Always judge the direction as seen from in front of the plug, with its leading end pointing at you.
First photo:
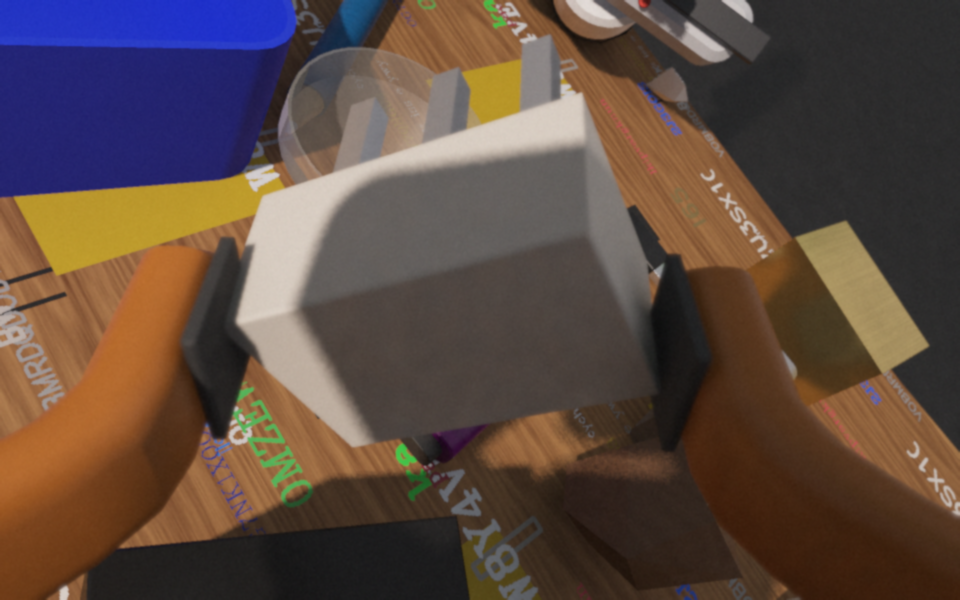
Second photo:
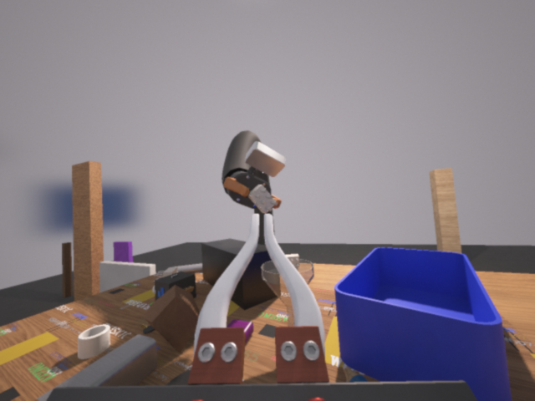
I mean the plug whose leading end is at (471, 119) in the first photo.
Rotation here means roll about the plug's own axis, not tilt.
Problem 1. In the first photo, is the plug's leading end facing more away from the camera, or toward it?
Away

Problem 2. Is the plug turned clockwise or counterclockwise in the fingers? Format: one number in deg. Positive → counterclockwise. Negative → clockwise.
-27

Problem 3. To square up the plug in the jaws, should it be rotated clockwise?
No

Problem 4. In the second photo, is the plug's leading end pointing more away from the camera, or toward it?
Toward
